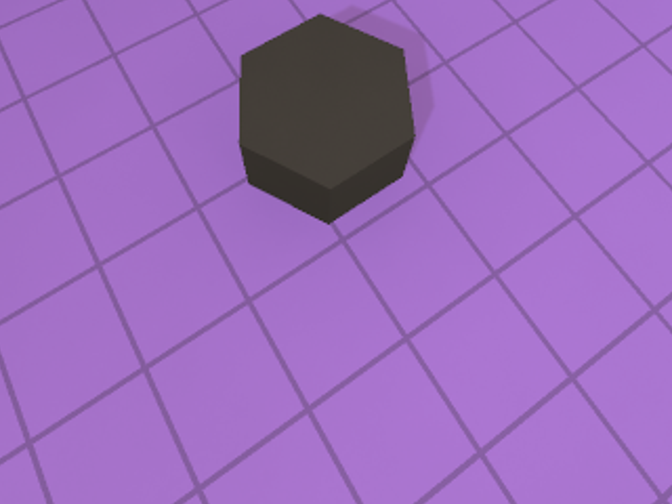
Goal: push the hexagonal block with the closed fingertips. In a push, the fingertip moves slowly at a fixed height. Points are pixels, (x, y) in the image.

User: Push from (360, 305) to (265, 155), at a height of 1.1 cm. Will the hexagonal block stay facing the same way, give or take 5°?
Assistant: No
